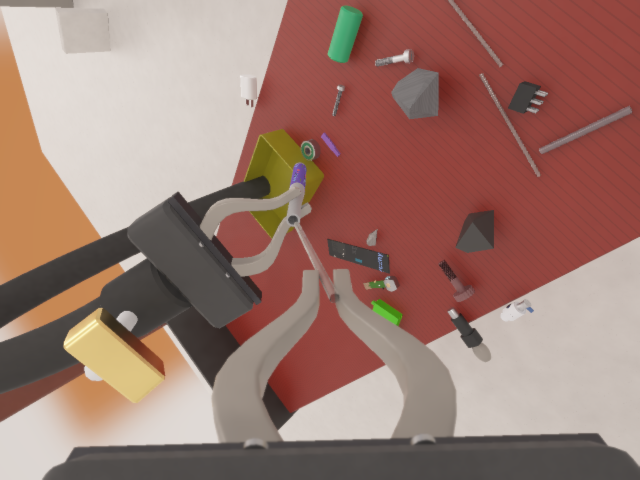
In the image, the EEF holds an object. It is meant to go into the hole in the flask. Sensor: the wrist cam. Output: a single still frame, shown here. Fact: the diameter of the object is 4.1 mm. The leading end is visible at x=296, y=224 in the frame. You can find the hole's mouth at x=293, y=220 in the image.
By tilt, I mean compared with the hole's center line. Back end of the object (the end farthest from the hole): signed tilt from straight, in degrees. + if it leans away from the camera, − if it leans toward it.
-12°
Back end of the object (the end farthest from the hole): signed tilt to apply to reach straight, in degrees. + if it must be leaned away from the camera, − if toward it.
12°
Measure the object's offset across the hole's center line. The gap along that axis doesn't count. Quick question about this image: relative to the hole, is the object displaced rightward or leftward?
It's displaced rightward.
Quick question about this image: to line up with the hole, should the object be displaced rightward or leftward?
It should be displaced leftward.
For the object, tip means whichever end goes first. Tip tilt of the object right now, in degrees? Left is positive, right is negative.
+8°
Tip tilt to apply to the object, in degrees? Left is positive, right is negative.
-8°
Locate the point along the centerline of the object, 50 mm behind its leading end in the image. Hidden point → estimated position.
x=306, y=243
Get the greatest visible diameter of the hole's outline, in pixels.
10 px
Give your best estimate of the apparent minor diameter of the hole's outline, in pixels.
9 px
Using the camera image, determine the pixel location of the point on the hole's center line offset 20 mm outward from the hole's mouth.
x=291, y=231
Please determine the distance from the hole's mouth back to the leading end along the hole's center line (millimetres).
5.1 mm
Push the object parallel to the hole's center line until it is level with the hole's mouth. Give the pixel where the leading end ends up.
x=297, y=221
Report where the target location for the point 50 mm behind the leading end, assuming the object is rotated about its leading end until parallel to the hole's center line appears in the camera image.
x=293, y=257
